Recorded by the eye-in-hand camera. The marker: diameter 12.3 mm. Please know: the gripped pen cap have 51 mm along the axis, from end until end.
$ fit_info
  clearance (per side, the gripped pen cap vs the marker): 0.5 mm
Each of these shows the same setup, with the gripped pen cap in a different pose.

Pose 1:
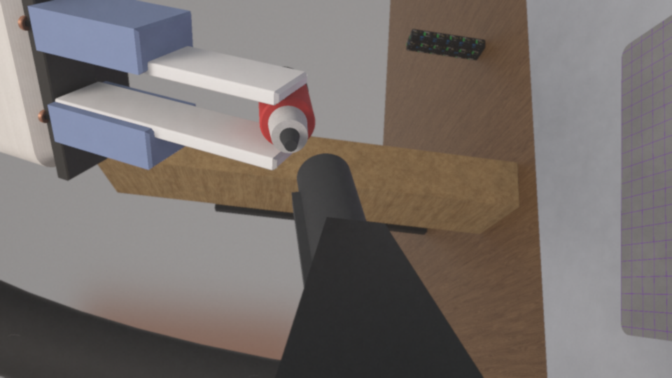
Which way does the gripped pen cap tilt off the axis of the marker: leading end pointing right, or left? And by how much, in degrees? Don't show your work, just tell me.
0°

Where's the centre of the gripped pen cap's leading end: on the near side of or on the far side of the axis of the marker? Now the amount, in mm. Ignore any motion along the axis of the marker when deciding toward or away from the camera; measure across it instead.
12 mm to the far side

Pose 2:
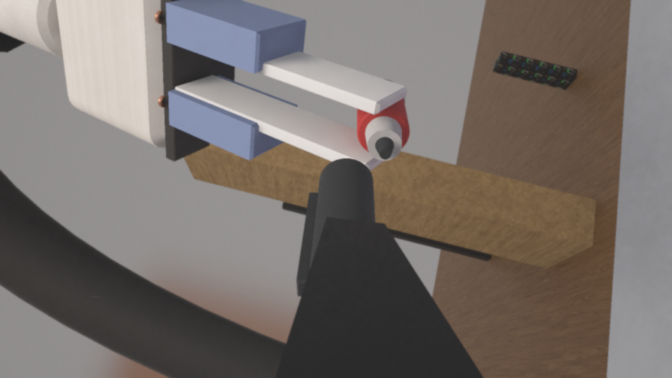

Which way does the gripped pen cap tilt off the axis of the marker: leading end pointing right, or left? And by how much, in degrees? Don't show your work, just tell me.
0°

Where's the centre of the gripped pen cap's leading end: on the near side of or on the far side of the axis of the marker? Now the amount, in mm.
5 mm to the far side

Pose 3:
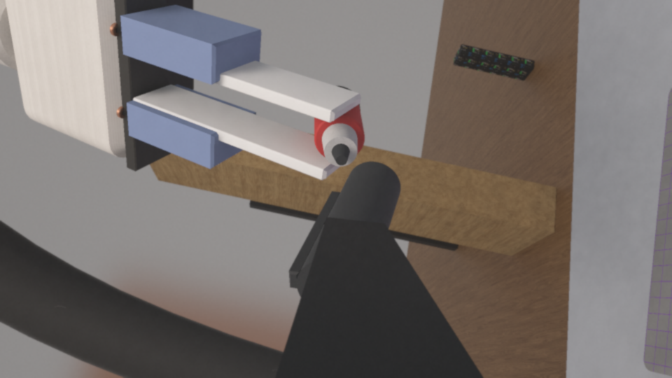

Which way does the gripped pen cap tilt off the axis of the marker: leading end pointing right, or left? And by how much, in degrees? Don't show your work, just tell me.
16° right

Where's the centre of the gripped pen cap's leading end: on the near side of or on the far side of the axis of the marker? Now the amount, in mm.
3 mm to the far side

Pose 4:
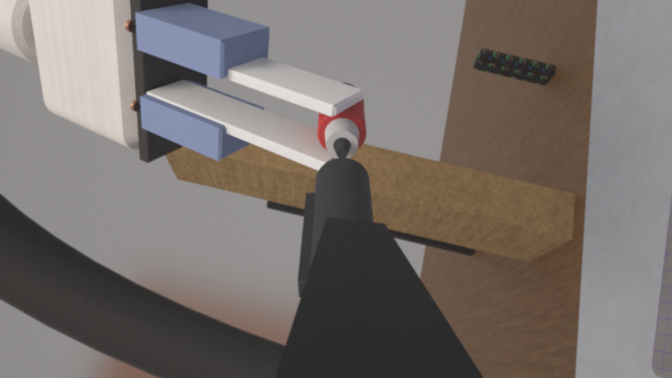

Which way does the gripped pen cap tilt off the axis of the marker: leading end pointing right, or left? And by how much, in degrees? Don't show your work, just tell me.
0°

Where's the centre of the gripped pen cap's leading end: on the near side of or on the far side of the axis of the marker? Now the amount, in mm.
0 mm

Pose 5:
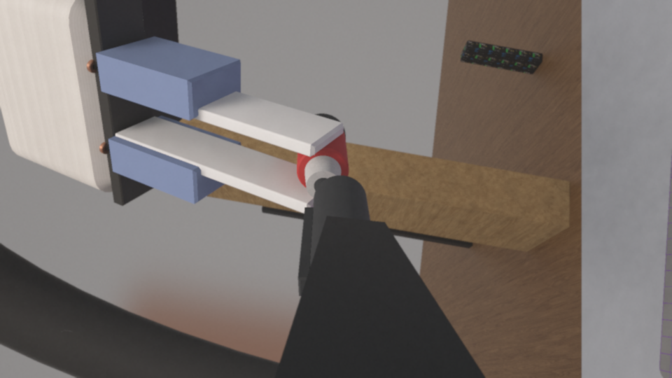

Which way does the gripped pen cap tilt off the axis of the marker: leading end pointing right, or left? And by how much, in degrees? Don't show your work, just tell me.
1° right

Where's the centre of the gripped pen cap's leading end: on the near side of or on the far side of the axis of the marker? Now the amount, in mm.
1 mm to the far side

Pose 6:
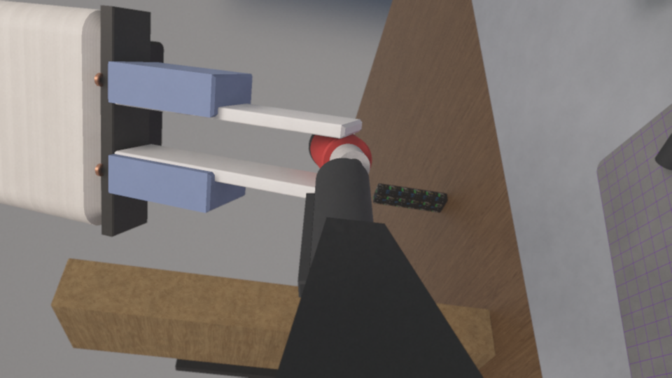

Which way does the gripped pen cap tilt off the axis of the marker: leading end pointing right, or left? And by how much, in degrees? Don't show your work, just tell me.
11° right

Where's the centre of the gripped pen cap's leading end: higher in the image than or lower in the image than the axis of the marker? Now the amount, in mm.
2 mm lower

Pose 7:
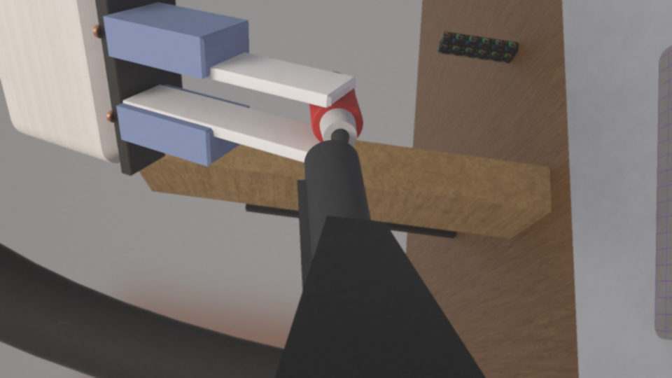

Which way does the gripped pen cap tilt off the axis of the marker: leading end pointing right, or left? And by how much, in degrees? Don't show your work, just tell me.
1° right

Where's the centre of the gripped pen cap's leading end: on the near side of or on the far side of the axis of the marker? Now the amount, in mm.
1 mm to the near side

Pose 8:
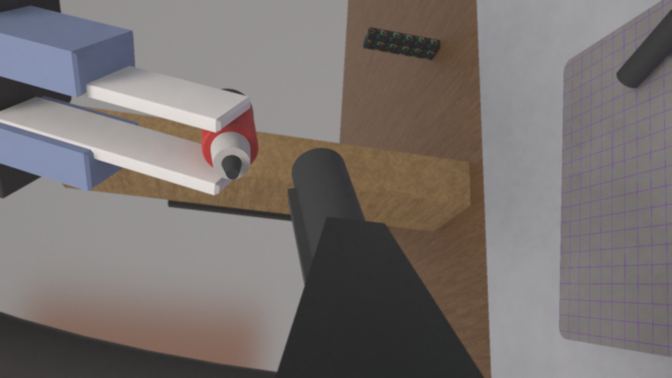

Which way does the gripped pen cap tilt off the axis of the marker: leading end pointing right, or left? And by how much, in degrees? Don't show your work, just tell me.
1° right

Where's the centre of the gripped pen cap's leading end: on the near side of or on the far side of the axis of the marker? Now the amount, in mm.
4 mm to the far side
